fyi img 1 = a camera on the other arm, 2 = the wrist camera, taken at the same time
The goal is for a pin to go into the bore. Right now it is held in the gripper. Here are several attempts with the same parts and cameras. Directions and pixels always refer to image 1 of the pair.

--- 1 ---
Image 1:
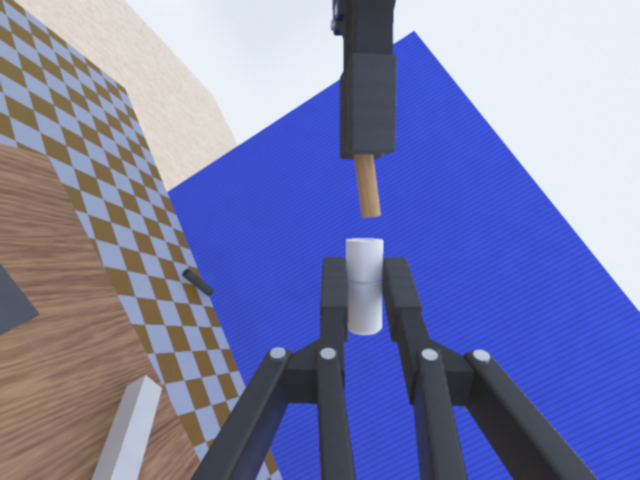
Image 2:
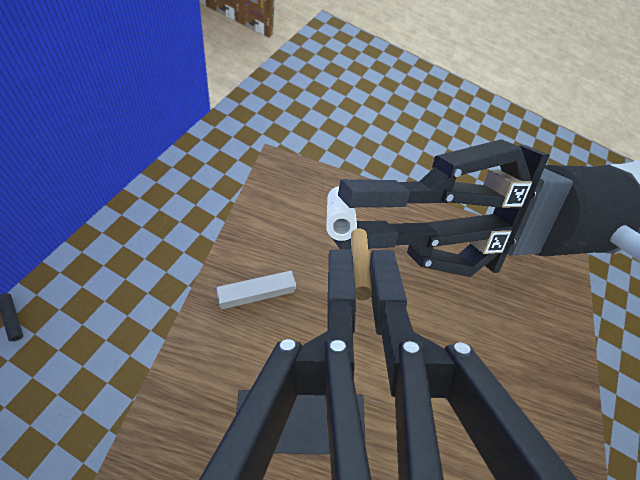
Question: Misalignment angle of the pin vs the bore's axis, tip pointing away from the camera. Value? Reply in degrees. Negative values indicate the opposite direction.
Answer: 1

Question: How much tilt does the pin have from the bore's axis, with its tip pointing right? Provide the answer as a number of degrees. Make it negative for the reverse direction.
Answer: 8

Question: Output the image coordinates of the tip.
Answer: (371, 216)

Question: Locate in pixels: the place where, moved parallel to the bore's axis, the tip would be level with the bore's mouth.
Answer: (371, 241)

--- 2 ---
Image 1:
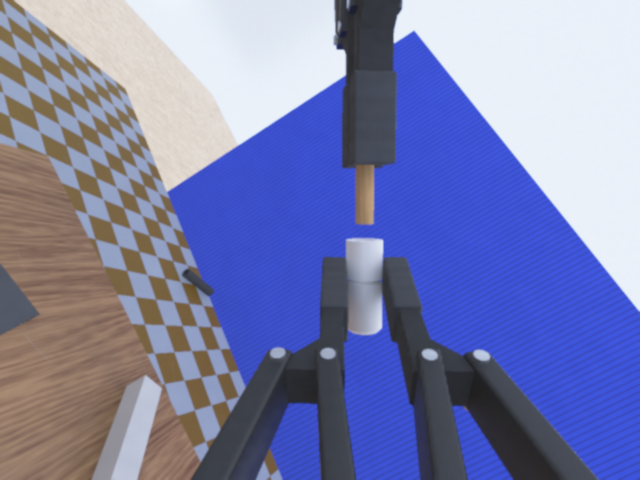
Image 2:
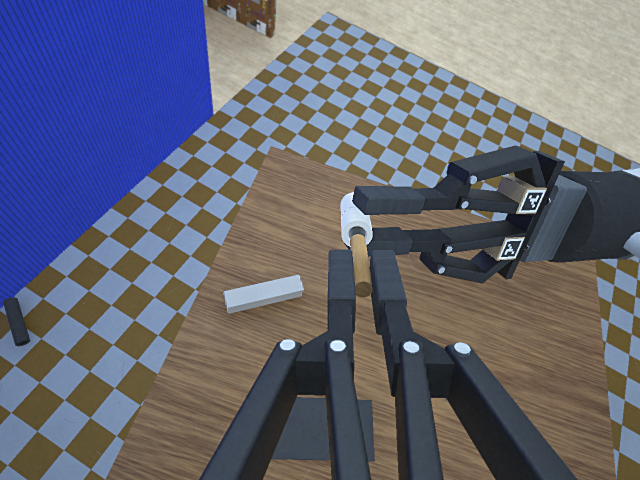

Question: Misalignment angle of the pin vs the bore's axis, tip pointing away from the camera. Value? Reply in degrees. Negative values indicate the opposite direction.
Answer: 0

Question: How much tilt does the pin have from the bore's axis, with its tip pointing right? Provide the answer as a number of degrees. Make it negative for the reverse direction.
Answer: 0

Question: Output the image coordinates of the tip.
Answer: (364, 223)

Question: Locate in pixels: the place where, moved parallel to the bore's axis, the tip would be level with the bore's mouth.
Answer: (364, 240)
